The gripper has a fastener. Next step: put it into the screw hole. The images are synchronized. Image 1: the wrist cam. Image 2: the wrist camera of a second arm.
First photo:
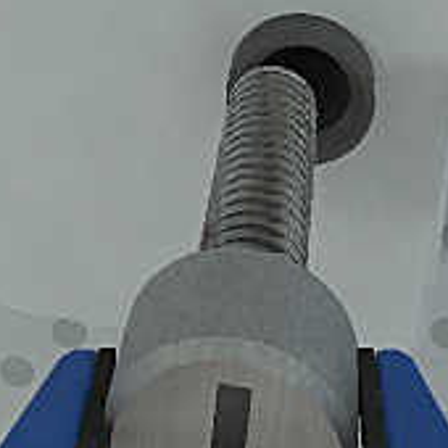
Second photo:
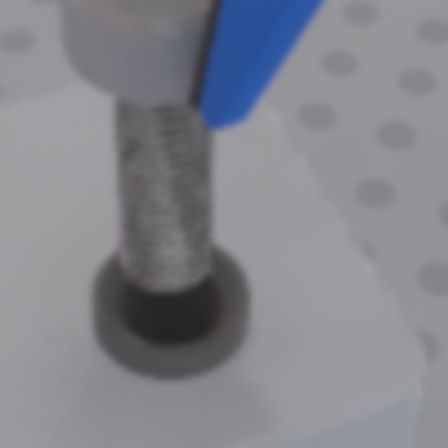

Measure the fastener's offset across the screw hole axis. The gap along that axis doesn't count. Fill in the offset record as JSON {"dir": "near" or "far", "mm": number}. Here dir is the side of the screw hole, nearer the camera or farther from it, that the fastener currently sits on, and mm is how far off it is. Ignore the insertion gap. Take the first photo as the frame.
{"dir": "near", "mm": 1}
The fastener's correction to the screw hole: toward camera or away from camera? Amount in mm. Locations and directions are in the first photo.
Away from camera, 1 mm.
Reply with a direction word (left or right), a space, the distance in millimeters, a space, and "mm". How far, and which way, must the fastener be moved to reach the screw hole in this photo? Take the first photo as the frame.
right 4 mm
